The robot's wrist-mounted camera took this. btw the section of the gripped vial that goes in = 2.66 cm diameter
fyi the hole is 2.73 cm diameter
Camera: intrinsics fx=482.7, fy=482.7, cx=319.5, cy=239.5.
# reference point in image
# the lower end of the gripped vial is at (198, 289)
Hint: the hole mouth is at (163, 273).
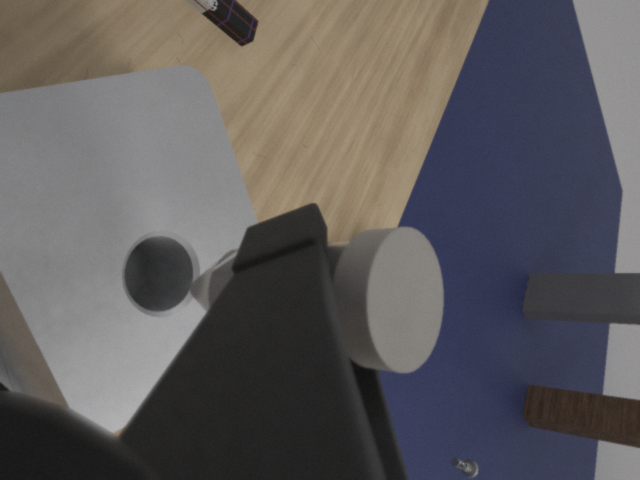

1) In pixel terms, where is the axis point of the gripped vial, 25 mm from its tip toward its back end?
(247, 291)
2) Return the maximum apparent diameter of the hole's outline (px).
76 px
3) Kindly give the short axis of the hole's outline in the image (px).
68 px
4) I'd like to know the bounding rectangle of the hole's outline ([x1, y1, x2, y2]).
[127, 235, 195, 311]
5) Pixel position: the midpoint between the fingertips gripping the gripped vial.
(313, 285)
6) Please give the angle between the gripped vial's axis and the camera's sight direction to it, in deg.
34°
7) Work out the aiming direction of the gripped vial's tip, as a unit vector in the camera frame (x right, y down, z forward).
[-0.75, 0.04, 0.66]
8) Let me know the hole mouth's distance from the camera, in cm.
18.2 cm
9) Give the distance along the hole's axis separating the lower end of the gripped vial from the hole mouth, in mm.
21 mm
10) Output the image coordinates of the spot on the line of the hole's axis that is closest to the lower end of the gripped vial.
(197, 273)
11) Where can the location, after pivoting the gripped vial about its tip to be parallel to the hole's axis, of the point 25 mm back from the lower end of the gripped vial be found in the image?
(248, 290)
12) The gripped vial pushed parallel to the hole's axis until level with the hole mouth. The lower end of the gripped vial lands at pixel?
(164, 288)
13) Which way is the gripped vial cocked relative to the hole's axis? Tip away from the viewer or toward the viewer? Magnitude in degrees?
0°
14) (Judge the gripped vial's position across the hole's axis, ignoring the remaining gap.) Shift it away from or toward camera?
Toward
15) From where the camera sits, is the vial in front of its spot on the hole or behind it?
behind
